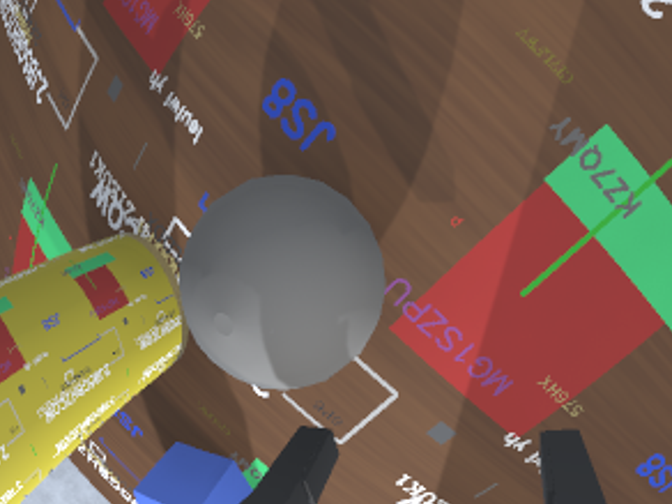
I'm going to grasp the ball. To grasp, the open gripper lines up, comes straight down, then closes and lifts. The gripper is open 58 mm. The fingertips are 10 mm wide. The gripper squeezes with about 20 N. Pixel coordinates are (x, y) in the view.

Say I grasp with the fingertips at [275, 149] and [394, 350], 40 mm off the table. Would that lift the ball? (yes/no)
no
